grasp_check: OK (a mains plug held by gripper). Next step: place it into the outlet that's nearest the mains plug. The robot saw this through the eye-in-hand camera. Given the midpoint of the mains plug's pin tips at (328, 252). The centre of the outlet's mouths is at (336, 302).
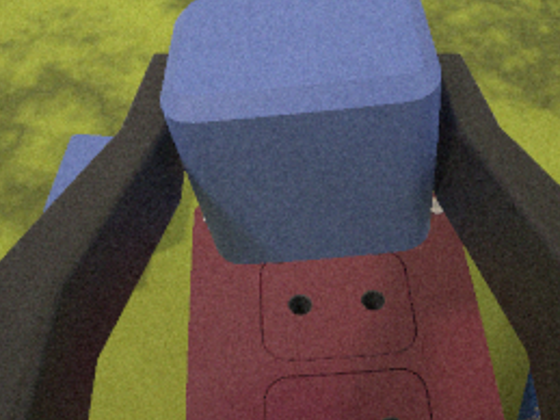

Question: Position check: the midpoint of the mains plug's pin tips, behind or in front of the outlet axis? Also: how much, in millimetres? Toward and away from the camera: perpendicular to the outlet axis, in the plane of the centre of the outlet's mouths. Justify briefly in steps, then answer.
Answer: Leading end at (328, 252), outlet at (336, 302)
Gap along the axis ≈ 43.3 mm
Pushed straight in, it lands at (316, 340)
Its miss has a component of 40.1 px toward the viewer
Scale that way ≈ 3.47 px/mm
Offset = 40.1 / 3.47 = 11.6 mm
Final answer: in front, 11.6 mm
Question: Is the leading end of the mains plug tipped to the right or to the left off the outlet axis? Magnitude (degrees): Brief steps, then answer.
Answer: Leading end at (328, 252)
50 mm back along its center line: (299, 60)
If it were straight, that would be at (351, 55)
The difference has a component of 50.1 px to the left
At about 7.38 px/mm, that's 50.1 / 7.38 = 6.8 mm
Its top leans asin(6.8 / 50) = 8° that way, so its leading end points to the right
Final answer: right, 8 degrees
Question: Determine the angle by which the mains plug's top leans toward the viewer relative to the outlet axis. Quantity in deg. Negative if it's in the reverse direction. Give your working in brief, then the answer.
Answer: If it were straight, the mains plug would be seen about 32° from end-on
It's seen about 31° from end-on
Its top leans 32 - 31 = 1° toward the viewer, so its leading end points away from the viewer
Final answer: 1
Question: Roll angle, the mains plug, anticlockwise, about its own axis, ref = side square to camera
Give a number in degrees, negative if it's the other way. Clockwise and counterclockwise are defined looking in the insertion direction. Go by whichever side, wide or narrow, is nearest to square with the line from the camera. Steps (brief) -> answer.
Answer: Across its leading end, its midline runs from (268, 256) to (387, 246)
Square to the camera, that would run from (268, 260) to (387, 242)
So it's rolled about 4° clockwise
Final answer: -4
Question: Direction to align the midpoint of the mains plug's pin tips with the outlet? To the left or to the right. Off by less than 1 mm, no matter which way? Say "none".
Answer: right
